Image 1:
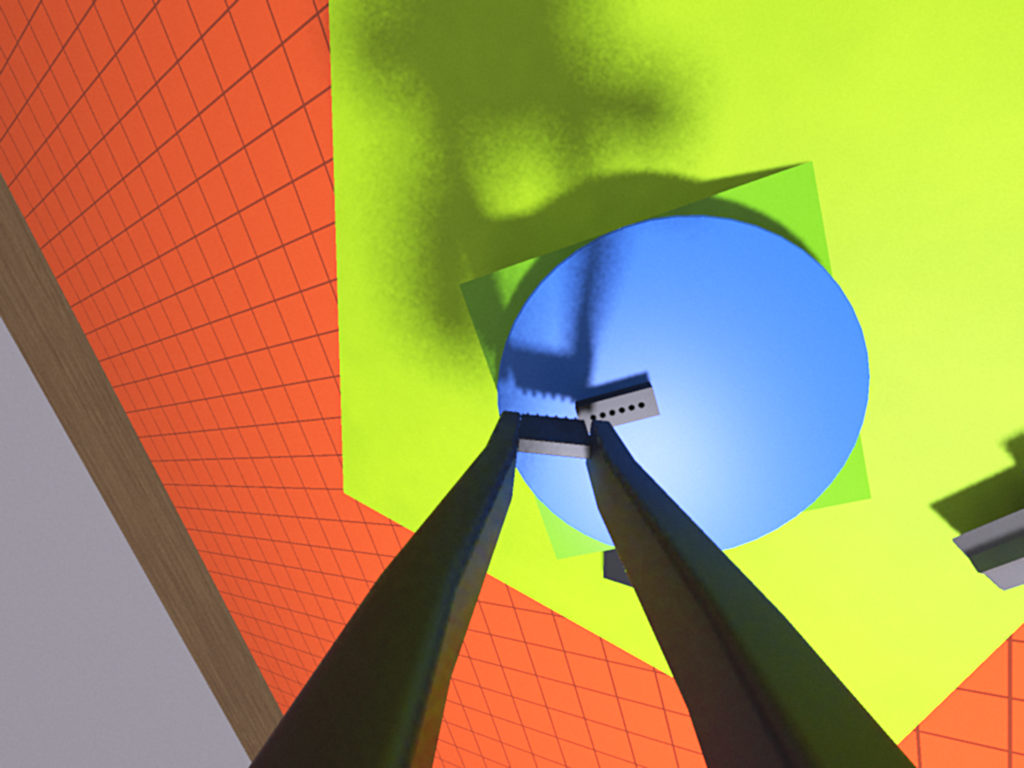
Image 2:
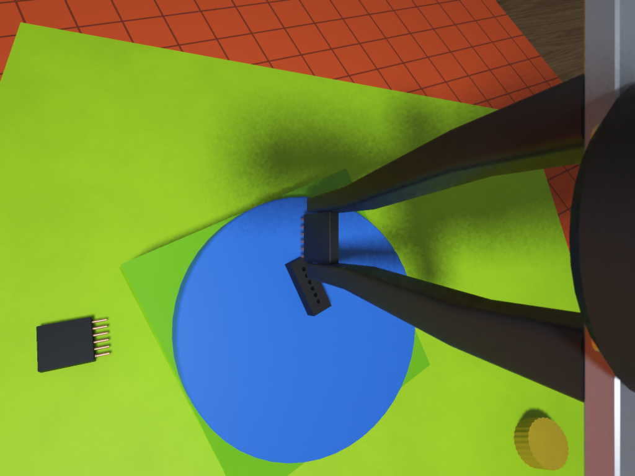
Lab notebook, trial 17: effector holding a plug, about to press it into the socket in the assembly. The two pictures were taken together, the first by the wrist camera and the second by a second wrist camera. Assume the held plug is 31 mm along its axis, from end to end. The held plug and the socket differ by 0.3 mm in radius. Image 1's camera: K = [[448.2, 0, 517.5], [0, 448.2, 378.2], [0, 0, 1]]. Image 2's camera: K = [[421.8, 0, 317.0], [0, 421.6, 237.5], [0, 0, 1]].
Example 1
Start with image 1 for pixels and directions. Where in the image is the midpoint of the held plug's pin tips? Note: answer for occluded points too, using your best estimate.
[551, 416]
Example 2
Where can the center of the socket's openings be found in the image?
[617, 411]
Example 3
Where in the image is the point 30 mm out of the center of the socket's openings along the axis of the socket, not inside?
[624, 445]
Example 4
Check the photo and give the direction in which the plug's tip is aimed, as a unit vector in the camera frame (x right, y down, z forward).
[0.04, -0.23, 0.97]
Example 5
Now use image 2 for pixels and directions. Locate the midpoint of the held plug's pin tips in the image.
[301, 238]
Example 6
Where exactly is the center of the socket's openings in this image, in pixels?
[311, 285]
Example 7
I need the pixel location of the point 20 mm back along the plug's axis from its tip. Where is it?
[321, 238]
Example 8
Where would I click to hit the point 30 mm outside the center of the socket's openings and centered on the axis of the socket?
[341, 285]
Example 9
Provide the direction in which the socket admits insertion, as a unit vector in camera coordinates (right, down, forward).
[-0.44, 0.10, 0.89]
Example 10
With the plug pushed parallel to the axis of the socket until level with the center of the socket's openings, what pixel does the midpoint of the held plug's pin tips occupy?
[300, 238]
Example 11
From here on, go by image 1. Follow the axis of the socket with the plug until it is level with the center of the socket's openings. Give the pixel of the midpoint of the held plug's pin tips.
[551, 415]
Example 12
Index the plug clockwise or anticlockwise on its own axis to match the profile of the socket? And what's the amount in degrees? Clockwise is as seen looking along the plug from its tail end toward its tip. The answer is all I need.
anticlockwise, 24°
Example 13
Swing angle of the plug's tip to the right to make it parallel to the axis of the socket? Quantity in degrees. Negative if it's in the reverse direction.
+6
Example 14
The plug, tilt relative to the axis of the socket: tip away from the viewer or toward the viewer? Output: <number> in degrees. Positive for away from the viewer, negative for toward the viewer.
+2
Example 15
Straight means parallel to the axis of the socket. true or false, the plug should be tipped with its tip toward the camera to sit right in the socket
true
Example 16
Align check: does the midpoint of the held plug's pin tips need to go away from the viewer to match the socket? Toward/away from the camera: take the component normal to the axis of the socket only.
no
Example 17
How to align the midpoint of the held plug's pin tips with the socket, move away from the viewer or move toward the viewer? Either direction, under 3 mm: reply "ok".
ok
